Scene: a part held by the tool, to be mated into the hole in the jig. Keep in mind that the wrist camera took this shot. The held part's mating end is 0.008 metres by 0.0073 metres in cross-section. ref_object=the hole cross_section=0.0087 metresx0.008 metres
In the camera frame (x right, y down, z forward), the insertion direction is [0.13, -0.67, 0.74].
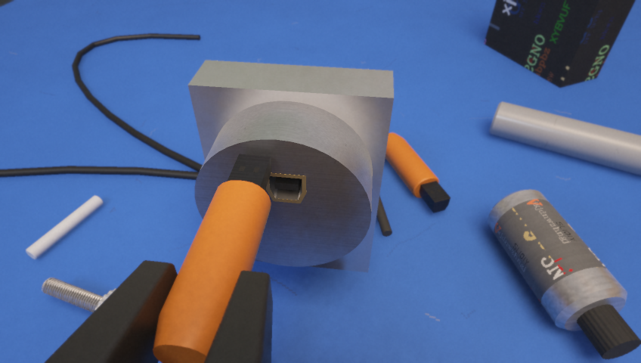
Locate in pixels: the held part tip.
[256, 165]

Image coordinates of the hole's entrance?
[286, 188]

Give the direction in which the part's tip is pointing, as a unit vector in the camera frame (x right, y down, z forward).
[0.14, -0.66, 0.74]

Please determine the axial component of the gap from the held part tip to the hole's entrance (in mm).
1.5 mm

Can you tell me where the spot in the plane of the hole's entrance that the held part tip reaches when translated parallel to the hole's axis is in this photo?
[257, 162]

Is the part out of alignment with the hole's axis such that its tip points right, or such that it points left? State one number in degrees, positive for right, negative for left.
1

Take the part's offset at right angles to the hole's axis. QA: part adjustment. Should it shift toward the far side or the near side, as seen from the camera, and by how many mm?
Far side, 6.1 mm

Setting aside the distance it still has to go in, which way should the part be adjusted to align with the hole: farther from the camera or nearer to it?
Farther

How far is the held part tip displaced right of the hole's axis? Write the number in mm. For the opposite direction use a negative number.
-9.1

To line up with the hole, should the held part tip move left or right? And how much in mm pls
right, 9.1 mm
